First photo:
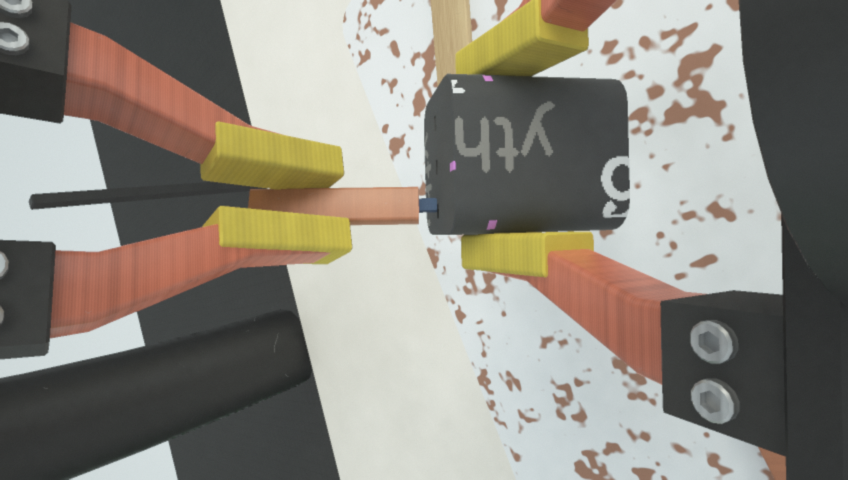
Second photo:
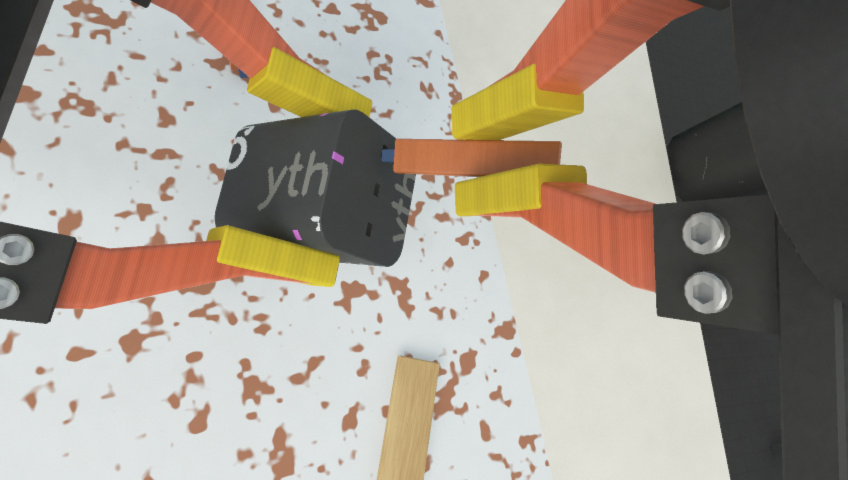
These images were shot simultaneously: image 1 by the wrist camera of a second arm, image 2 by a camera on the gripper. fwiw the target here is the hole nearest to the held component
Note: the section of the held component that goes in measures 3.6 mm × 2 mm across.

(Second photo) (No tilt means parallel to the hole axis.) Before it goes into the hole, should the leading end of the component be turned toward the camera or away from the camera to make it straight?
away
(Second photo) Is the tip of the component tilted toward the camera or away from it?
toward
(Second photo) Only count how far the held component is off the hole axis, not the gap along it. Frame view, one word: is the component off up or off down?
down
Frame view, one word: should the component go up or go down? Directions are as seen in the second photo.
up
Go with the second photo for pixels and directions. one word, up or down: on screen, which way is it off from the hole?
down
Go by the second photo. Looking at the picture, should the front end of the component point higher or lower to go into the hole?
lower
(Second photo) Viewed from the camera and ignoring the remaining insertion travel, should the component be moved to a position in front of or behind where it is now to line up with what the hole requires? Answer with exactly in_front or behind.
behind
